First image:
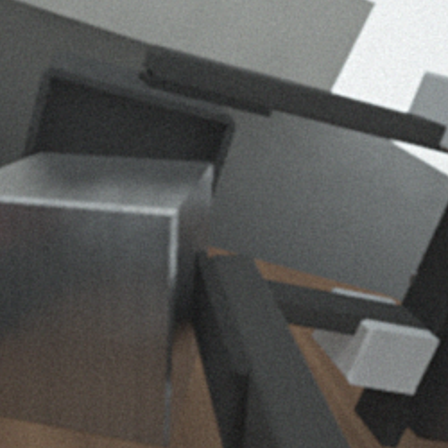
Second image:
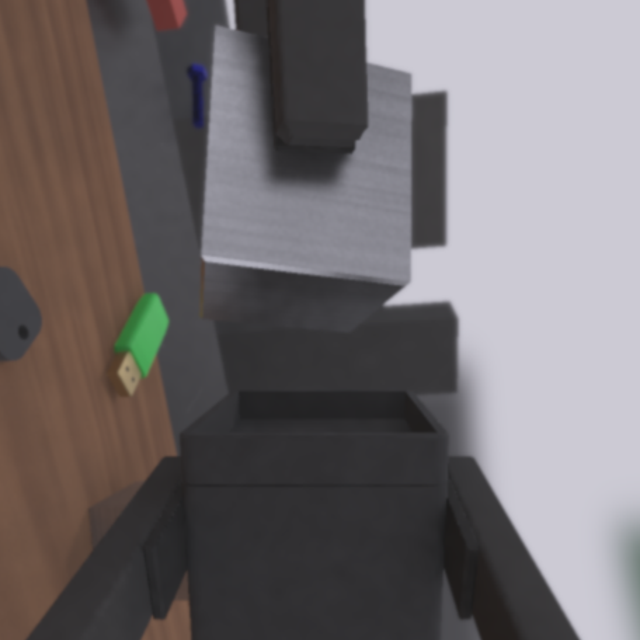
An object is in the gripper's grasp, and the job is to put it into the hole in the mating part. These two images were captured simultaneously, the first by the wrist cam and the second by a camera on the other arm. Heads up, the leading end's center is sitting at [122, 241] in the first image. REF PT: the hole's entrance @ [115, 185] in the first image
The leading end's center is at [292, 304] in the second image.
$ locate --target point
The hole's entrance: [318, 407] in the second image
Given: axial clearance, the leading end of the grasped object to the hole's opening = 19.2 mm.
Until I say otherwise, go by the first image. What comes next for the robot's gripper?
Tilt the object's rear end 16° right and 8° to the far side, pivoting on its leading end. Roll it 16° clockwise, as seen from its rear end. Shift the object 4.9 mm to the near side. Then push it straight in.
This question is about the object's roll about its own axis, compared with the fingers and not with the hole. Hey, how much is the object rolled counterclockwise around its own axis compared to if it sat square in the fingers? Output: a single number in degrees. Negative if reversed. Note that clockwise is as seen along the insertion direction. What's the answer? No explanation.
-1
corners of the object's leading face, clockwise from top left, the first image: [44, 155], [209, 165], [202, 330], [45, 309]
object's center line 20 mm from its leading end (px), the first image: [90, 276]
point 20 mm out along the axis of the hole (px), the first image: [118, 218]
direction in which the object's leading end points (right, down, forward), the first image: [0.30, -0.18, 0.94]
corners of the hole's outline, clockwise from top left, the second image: [190, 432], [238, 390], [405, 390], [437, 432]
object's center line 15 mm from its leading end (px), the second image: [295, 224]
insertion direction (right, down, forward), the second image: [0.00, 0.98, 0.17]
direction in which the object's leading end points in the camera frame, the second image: [-0.02, 0.99, -0.14]
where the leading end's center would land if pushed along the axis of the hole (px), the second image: [294, 409]
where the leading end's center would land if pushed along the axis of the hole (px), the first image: [118, 207]
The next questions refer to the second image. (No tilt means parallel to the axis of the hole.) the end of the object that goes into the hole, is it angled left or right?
left
